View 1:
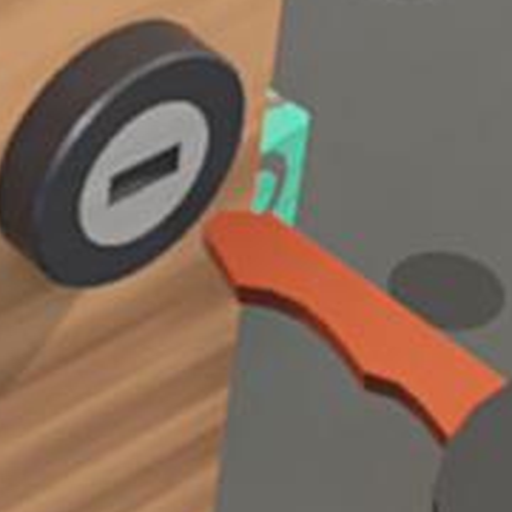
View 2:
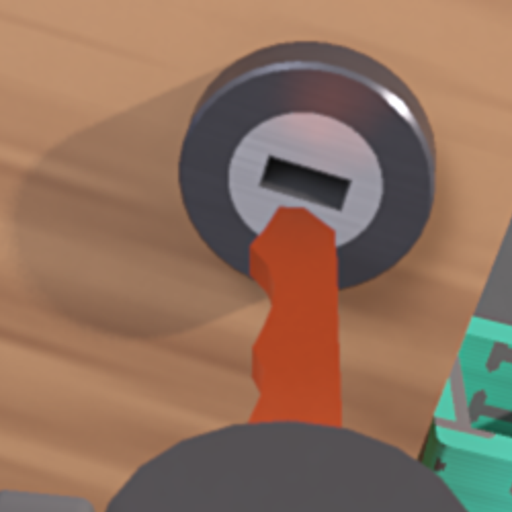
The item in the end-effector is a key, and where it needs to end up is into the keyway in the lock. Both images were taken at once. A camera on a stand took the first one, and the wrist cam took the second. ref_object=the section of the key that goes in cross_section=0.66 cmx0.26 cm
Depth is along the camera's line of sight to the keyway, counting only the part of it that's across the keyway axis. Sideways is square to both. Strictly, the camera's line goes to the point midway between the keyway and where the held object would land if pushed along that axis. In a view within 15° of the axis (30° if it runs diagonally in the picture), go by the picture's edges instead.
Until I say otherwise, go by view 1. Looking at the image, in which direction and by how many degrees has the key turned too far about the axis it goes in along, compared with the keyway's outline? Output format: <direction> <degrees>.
counterclockwise 14
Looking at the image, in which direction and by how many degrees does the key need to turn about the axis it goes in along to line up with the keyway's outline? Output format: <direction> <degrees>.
clockwise 14
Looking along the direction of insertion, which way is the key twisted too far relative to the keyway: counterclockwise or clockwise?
counterclockwise
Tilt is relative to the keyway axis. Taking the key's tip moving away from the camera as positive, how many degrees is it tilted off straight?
-8°
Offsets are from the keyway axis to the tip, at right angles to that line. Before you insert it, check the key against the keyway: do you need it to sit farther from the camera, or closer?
Farther
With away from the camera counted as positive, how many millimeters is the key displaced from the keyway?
-1.0 mm
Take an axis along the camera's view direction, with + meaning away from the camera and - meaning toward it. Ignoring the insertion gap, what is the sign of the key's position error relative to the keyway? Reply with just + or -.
-
